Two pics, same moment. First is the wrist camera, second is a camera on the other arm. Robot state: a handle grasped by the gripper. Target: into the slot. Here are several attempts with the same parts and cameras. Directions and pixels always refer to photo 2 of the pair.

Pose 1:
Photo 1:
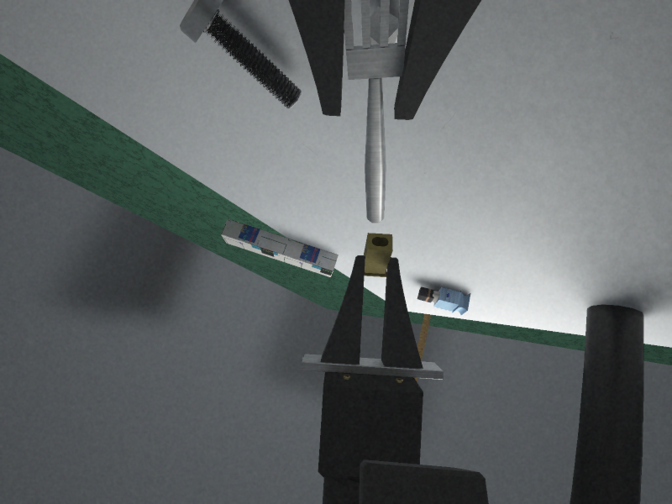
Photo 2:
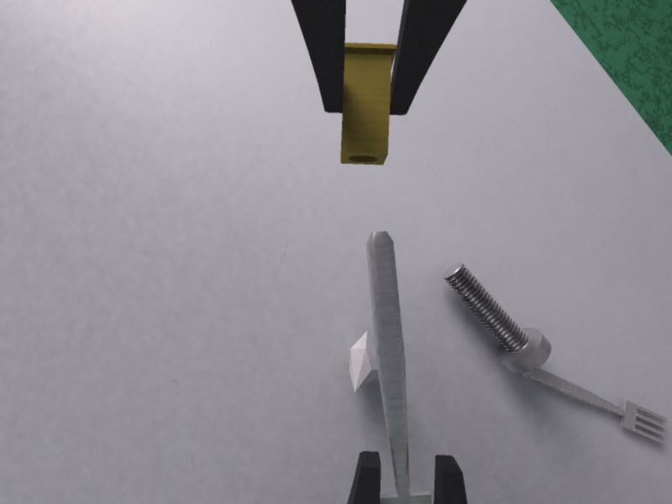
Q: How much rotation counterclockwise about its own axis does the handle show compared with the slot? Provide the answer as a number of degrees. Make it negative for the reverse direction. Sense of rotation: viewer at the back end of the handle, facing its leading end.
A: 0
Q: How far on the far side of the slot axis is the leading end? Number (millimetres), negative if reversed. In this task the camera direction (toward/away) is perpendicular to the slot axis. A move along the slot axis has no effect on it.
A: -1.8
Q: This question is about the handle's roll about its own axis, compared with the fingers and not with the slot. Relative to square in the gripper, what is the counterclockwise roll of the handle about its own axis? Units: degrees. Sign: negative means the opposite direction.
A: 0
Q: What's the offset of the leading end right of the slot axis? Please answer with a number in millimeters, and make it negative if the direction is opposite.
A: 6.8

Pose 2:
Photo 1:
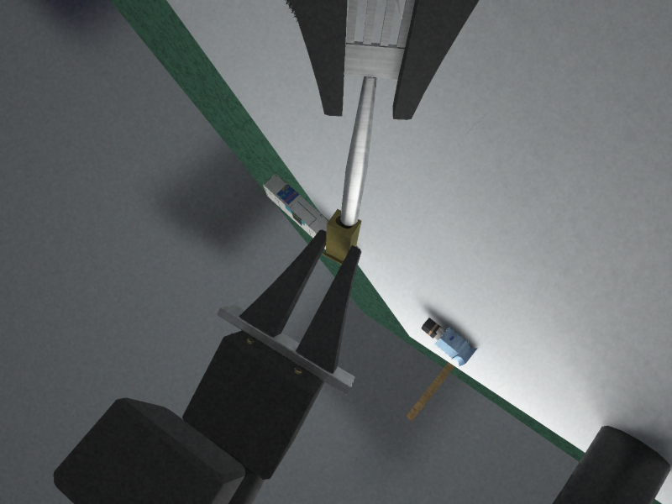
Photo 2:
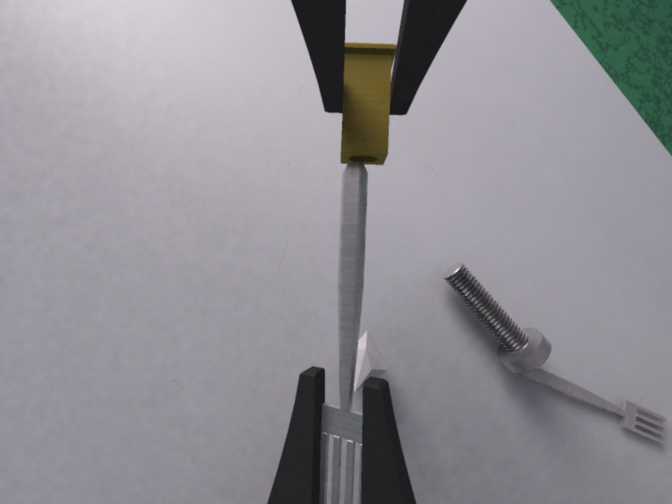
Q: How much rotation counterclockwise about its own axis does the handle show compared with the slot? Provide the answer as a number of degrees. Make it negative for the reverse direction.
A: 26
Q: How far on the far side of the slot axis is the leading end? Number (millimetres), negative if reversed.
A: -0.6
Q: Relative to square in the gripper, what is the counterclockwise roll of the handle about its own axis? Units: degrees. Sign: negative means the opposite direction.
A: 0
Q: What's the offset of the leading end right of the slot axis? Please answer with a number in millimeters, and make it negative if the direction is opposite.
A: -2.9

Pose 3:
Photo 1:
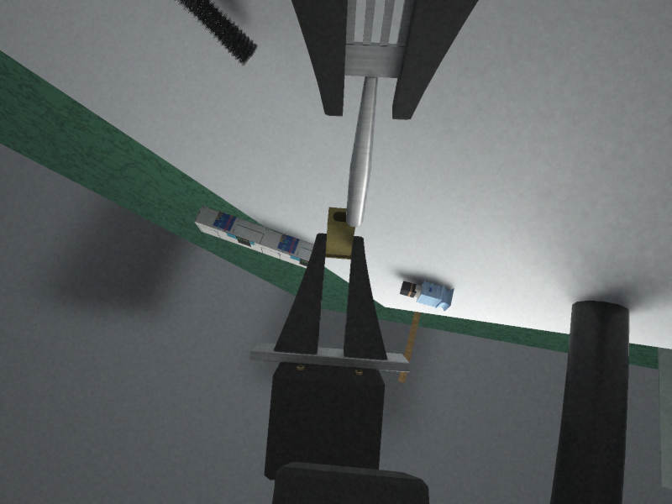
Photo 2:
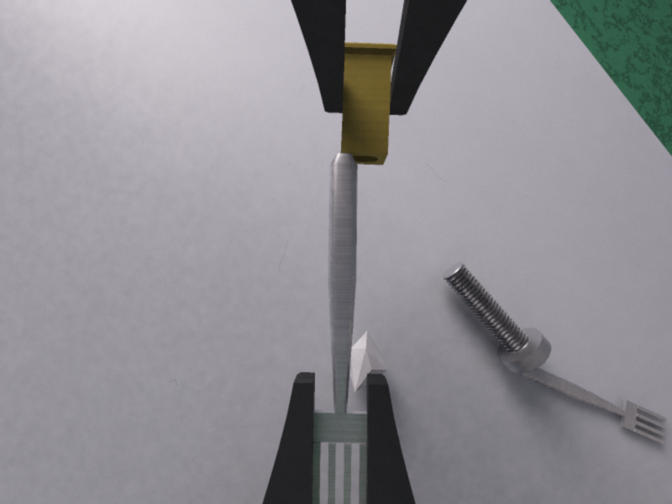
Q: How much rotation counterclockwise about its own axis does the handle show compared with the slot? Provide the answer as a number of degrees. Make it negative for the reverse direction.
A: 0
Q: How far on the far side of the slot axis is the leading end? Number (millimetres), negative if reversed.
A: -5.2
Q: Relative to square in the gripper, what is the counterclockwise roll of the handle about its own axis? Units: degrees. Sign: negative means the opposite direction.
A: 0
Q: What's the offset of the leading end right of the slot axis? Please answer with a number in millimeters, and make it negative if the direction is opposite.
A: -7.2

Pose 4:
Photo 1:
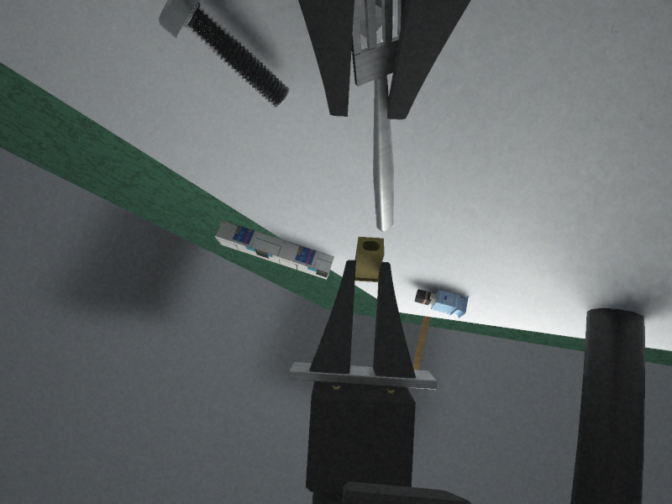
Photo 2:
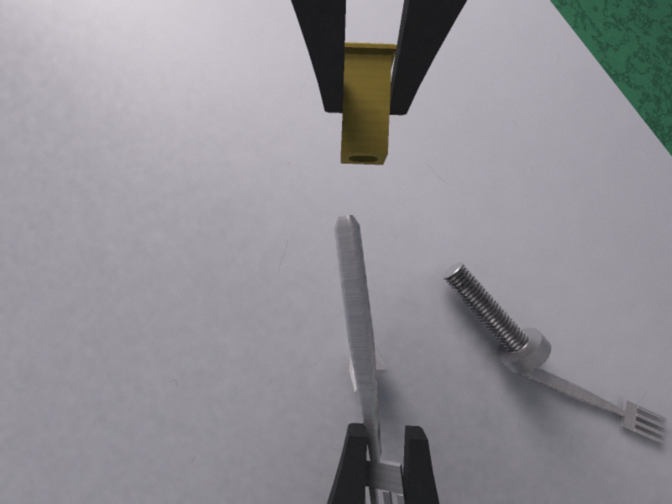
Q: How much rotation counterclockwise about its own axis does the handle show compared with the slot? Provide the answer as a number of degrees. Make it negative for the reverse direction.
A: 26
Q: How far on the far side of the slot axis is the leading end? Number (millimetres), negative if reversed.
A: -0.7
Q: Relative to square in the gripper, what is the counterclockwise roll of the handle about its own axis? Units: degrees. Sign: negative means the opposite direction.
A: 26
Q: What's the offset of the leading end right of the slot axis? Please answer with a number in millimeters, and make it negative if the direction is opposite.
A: -5.7

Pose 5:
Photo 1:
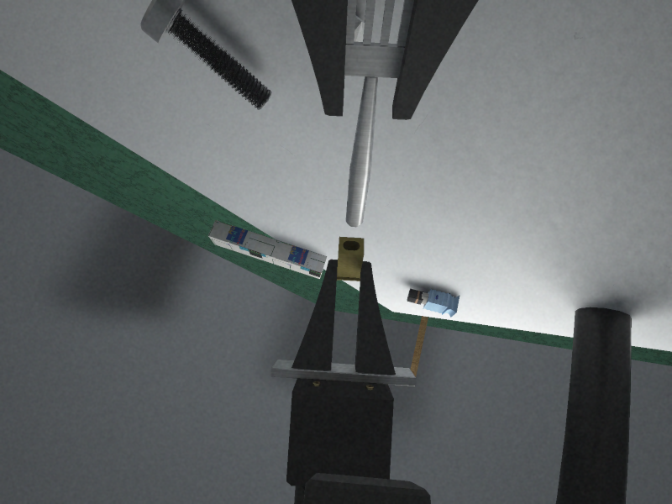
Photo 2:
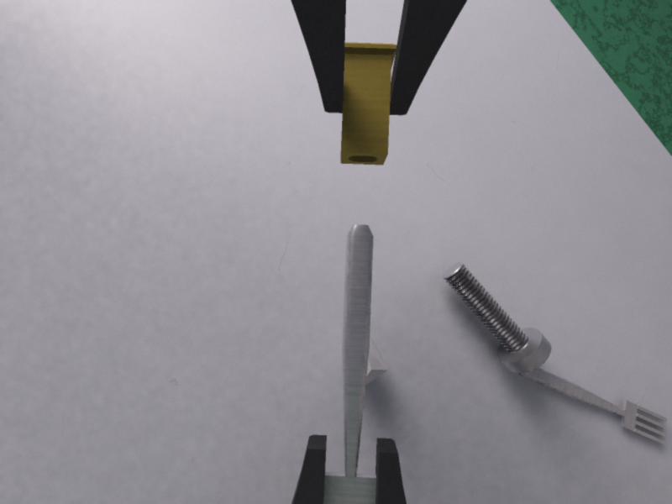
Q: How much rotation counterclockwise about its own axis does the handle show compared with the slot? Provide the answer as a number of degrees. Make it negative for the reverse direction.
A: 0
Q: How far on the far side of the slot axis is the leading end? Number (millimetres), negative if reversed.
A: 0.0
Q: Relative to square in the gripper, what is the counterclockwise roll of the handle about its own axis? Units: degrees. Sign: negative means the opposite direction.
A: 0
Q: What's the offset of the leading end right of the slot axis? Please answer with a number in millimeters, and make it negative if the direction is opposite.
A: 0.0
